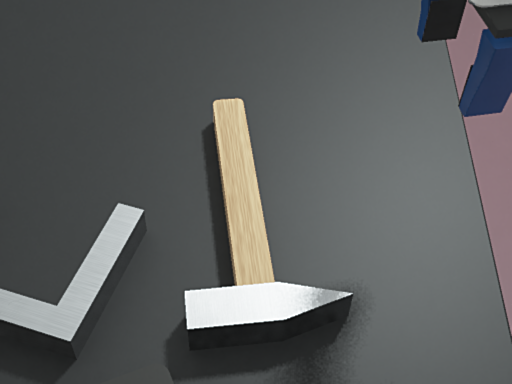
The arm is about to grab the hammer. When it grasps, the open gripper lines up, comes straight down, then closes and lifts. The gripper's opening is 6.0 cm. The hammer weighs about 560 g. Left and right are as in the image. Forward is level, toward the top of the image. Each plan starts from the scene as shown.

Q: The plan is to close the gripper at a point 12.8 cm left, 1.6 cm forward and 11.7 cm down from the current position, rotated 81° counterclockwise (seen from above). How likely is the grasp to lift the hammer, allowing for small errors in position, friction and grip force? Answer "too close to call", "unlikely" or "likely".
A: unlikely

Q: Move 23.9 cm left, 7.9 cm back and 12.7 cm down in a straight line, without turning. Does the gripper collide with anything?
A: Yes.

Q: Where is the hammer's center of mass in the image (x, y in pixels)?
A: (252, 300)
